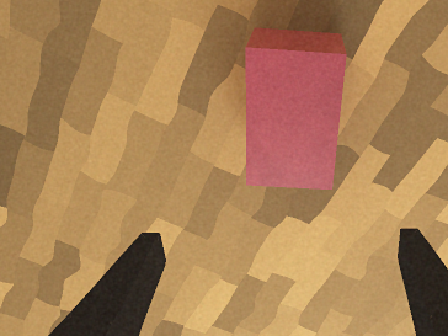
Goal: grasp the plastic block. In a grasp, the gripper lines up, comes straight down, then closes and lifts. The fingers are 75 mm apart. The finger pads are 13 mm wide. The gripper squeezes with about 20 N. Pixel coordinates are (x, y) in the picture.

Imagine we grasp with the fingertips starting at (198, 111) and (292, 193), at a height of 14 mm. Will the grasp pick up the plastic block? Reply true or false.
false
